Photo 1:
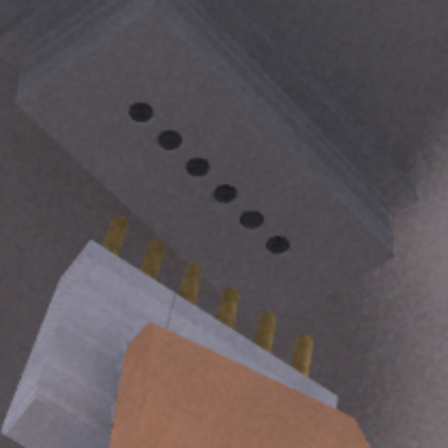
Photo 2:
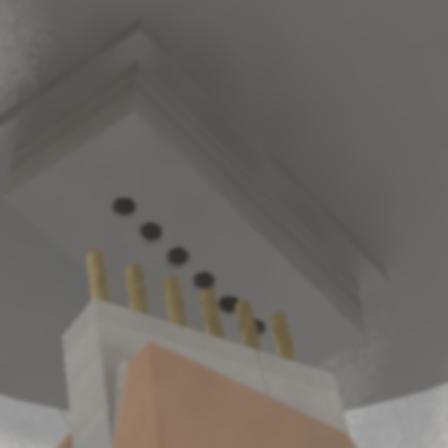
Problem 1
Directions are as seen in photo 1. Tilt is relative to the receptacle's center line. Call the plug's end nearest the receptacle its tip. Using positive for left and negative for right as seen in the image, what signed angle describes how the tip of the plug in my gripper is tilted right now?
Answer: -8°

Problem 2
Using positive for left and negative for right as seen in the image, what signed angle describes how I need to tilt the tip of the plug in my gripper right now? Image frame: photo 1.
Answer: 8°

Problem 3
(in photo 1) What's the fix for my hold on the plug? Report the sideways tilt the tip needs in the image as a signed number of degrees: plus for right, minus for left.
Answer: -8°

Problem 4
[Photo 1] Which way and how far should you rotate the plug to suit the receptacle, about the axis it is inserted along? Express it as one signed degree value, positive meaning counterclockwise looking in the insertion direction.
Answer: -18°

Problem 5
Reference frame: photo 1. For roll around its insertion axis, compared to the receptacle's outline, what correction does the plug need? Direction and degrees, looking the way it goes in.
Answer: Clockwise 18°

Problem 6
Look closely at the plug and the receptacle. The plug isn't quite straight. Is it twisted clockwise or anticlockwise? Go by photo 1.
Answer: anticlockwise

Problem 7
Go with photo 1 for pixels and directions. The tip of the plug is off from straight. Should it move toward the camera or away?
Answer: toward

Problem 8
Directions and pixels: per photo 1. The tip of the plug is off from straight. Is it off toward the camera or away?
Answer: away

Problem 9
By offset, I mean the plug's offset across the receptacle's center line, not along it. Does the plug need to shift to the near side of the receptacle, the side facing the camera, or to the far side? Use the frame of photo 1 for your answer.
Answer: near

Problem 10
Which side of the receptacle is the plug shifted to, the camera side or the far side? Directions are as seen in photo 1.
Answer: The far side, 4.3 mm.
